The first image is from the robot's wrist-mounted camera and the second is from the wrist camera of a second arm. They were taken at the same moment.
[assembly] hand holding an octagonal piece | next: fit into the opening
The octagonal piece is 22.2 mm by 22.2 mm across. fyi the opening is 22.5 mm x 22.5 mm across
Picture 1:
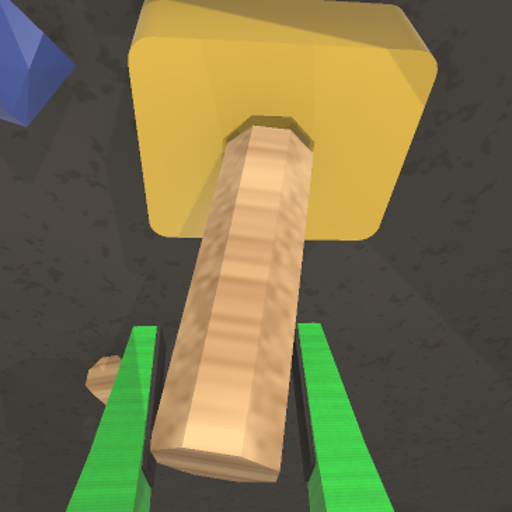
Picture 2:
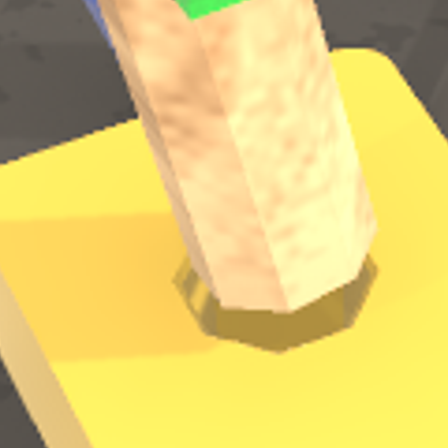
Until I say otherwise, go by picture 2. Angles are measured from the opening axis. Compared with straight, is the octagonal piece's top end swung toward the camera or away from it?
The top end is swung away from the camera.

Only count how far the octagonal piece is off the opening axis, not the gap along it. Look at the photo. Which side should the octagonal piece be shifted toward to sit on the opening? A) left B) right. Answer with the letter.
A

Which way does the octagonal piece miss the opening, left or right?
right

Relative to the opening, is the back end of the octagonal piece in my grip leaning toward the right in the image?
No

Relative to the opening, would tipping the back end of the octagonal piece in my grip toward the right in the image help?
Yes

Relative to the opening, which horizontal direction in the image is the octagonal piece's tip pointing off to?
Right
